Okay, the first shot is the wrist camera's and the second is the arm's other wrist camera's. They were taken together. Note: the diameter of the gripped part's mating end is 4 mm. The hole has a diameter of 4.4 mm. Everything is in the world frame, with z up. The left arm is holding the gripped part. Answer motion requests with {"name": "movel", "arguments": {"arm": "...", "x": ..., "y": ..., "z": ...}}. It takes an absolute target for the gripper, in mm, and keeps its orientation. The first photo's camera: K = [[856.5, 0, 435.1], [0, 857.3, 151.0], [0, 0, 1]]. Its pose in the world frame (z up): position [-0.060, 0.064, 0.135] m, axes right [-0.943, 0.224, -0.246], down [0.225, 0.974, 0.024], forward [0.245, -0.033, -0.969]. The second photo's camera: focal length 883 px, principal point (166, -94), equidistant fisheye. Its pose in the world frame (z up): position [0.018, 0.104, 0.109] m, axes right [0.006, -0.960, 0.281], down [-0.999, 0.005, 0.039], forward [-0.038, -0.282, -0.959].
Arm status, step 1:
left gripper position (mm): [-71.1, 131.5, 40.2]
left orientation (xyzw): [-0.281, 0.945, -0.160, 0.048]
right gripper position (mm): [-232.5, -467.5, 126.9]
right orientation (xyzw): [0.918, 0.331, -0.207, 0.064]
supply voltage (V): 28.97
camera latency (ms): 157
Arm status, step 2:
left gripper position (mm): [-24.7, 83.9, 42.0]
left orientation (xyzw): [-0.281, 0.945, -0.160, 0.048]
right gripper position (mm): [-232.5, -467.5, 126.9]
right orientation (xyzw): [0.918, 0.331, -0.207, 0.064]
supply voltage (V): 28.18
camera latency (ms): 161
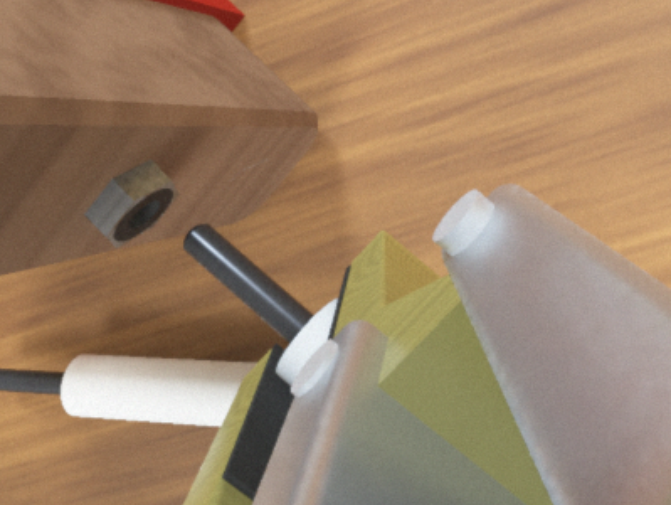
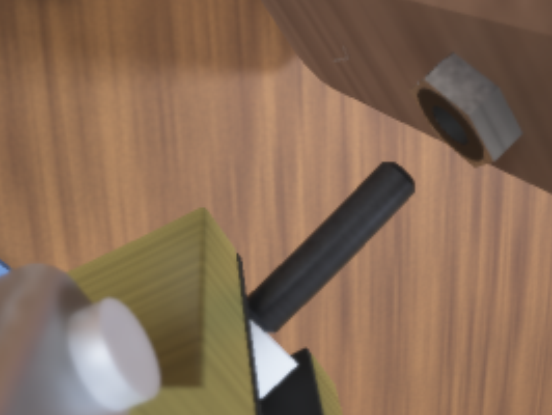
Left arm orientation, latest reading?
[-0.281, 0.945, -0.160, 0.048]
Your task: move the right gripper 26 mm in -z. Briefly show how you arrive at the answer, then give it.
Now at [-232.5, -467.5, 126.9]
Move by [0.0, 0.0, -26.0]
x: -232.5 + 0.0 = -232.5
y: -467.5 + 0.0 = -467.5
z: 126.9 - 26.0 = 100.9
=> {"name": "movel", "arguments": {"arm": "right", "x": -232.5, "y": -467.5, "z": 100.9}}
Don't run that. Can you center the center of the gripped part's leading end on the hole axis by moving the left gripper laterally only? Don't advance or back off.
{"name": "movel", "arguments": {"arm": "left", "x": -23.3, "y": 84.9, "z": 43.9}}
